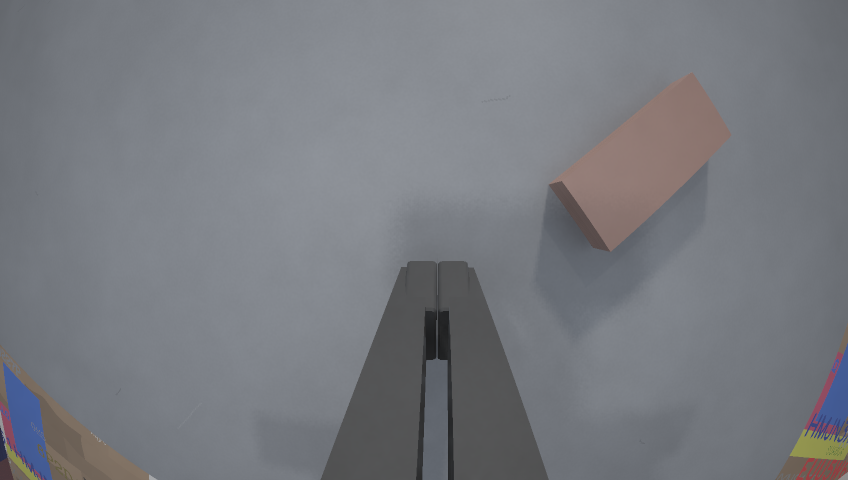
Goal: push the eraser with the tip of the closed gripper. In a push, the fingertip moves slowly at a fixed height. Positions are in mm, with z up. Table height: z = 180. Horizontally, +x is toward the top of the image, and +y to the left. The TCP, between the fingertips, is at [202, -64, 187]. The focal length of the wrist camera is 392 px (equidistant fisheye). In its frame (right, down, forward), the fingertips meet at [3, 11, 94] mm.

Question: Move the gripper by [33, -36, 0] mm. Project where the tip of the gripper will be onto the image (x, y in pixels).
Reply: [581, 152]

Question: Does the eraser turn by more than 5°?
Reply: Yes.

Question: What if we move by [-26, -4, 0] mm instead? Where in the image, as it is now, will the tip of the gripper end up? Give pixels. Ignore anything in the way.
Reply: [452, 384]

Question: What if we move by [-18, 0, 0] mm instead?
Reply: [436, 355]
